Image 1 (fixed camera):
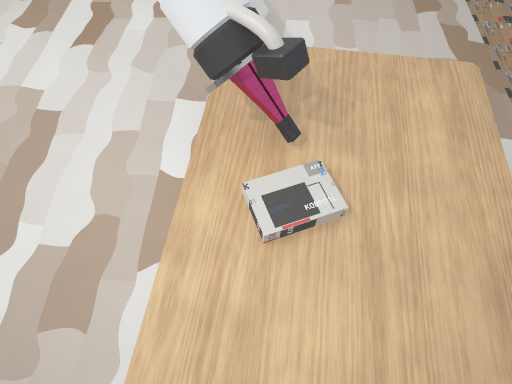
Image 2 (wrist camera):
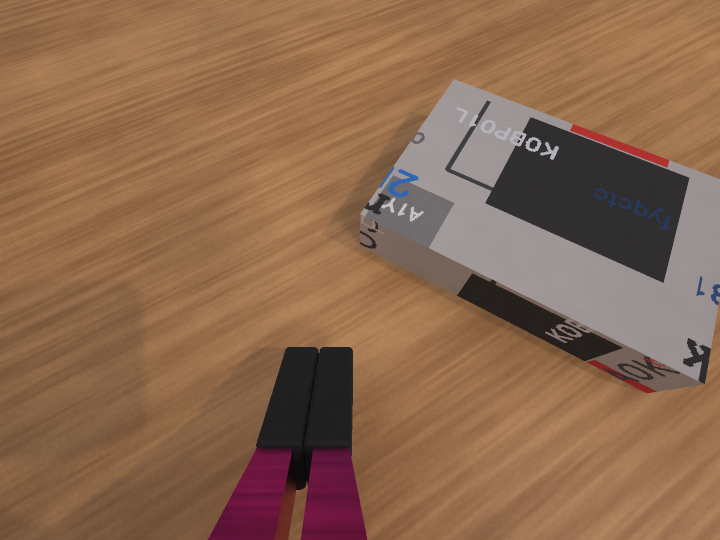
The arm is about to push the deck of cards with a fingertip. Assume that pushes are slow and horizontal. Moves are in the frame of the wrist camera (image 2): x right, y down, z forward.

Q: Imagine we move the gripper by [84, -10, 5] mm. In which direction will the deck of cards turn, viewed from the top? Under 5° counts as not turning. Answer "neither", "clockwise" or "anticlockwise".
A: anticlockwise

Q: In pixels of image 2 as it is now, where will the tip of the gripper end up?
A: [660, 322]

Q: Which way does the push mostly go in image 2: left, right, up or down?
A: right

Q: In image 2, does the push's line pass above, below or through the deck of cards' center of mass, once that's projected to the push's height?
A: Below it
